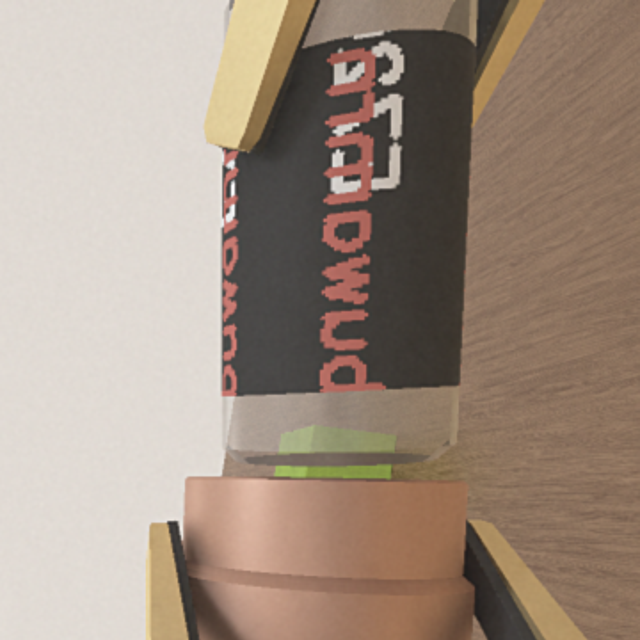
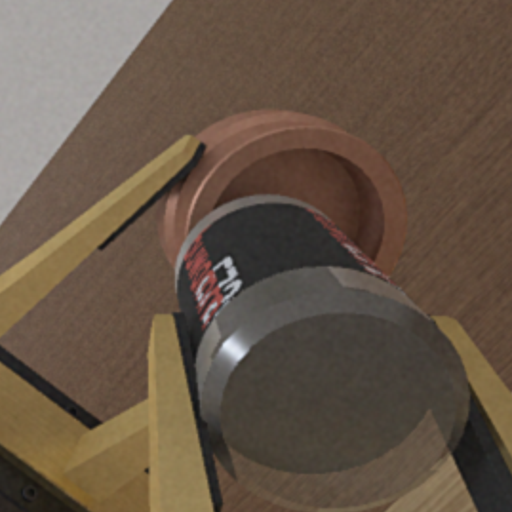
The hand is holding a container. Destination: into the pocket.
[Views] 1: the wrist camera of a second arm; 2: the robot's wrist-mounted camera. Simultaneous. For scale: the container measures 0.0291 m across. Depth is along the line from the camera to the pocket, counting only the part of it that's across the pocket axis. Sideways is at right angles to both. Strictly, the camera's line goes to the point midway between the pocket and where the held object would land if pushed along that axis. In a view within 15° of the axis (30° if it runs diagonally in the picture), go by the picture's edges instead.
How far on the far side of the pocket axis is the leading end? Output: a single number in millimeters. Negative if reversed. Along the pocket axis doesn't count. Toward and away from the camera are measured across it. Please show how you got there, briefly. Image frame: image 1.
Image 1: leading end at [331, 458], pocket at [317, 479]
Image 2: leading end at [258, 271], pocket at [294, 232]
Let g be the gap along the axis, d the offset away from image 1's camera, and s the offset to the right in image 1
s ≈ 1.8 mm
In image 1 it looks 2.9 mm out along the axis: 1.0 g - 0.01 d = 2.9
In image 2 it looks 9.0 mm across the axis (down is positive): -0.92 d + 0.39 s = 9.0
Solving: g = 2.8 mm, d = -9.0 mm
Final answer: -9.0
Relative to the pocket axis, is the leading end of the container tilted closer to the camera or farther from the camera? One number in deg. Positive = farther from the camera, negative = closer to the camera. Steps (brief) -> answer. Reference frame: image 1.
Leading end at [331, 458]
50 mm back along its center line: [341, 73]
If it were straight, that would be at [350, 88]
The difference has a component of 19.4 px closer to the camera
At about 3.47 px/mm, that's 19.4 / 3.47 = 5.6 mm
Its back end leans asin(5.6 / 50) = 6° that way, so its leading end points farther from the camera
Final answer: +6
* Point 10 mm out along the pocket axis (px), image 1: [320, 412]
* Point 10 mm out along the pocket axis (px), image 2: [312, 243]
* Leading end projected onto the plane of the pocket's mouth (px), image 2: [254, 268]
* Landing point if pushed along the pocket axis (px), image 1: [330, 478]
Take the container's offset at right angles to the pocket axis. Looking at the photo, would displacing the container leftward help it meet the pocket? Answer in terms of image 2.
No
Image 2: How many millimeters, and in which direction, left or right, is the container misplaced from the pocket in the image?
6.2 mm, left
